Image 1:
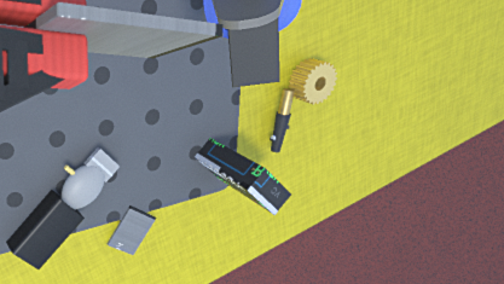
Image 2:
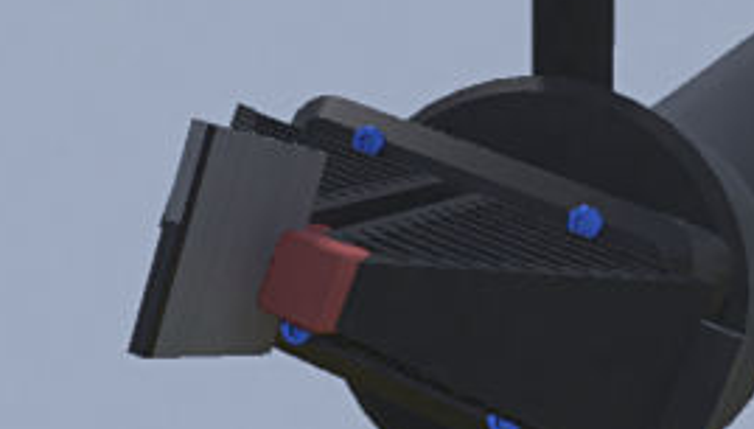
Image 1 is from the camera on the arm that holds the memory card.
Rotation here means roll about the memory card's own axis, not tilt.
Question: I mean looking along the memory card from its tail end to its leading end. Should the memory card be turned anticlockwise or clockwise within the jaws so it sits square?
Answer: Anticlockwise
